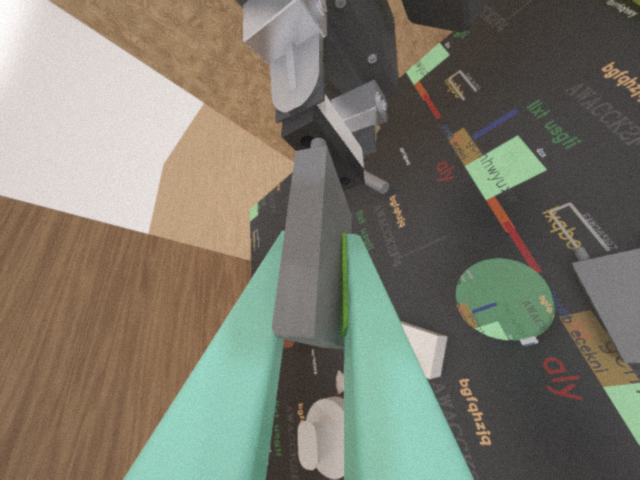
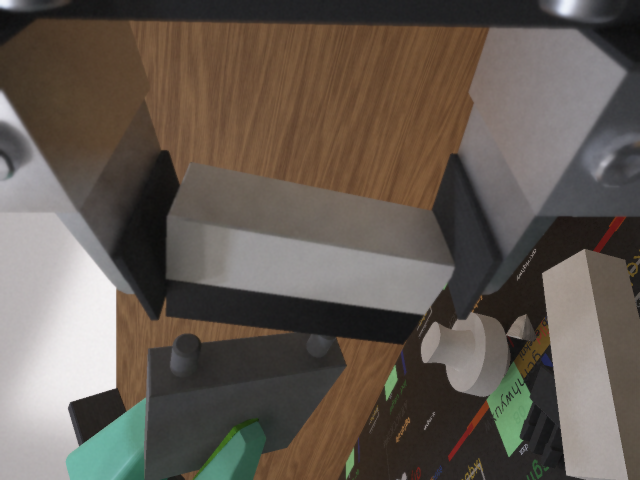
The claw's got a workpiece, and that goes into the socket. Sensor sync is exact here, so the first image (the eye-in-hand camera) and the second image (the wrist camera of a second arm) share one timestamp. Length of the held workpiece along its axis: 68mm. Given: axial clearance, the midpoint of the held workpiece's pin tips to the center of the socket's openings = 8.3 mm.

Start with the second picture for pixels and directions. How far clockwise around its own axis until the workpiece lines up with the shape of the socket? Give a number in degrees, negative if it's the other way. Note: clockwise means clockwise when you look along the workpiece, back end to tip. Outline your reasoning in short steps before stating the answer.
Across its tip, its midline runs from (173, 345) to (338, 327)
Matched to the socket, that would run from (175, 322) to (342, 346)
So it's rolled about 16° clockwise
So: -16
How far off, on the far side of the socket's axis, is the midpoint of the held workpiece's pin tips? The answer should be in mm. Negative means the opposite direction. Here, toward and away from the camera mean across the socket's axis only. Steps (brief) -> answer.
The second picture: tip at (263, 335), socket at (292, 301)
The first picture: tip at (329, 170), socket at (328, 163)
Let g be the gap along the axis, d the offset away from the second picture's camera, and s the offset to the right in the second picture
s ≈ -3.6 mm
In the second picture it looks 8.7 mm out along the axis: 0.66 g - 0.75 d - 0.03 s = 8.7
In the first picture it looks 2.7 mm out along the axis: 0.76 g + 0.45 d + 0.48 s = 2.7
Solving: g = 8.3 mm, d = -4.2 mm
So: -4.2
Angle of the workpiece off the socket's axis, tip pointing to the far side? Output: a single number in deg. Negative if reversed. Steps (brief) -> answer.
Tip at (263, 335)
50 mm back along its center line: (227, 425)
If it were straight, that would be at (235, 432)
The difference has a component of 4.8 px to the far side
At about 3.51 px/mm, that's 4.8 / 3.51 = 1.4 mm
Its back end leans asin(1.4 / 50) = 2° that way, so its tip points to the near side
So: -2
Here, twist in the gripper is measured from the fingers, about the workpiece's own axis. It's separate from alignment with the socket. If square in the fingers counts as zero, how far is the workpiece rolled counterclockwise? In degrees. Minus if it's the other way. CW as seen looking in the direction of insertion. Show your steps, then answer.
Across its tip, its midline runs from (173, 345) to (338, 327)
Square in the fingers, that would run from (180, 371) to (326, 307)
So it's rolled about 18° counterclockwise
So: +18
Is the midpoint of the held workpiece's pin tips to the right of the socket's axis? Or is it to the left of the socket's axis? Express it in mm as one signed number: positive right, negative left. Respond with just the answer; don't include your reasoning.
-3.6
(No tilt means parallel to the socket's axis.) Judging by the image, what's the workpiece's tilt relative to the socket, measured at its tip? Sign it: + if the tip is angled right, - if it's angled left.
3°
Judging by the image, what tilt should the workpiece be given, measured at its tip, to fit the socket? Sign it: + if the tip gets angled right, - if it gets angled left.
-3°
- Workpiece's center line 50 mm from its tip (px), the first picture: (322, 285)
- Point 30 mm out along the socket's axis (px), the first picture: (328, 221)
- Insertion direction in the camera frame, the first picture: [0.00, -0.91, 0.41]
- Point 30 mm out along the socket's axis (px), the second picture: (267, 374)
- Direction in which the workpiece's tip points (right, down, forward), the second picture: [0.31, -0.70, -0.64]
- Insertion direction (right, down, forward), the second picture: [0.26, -0.74, -0.63]
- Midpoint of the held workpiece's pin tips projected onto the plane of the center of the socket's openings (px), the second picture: (270, 311)
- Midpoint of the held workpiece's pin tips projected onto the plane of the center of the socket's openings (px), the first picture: (329, 155)
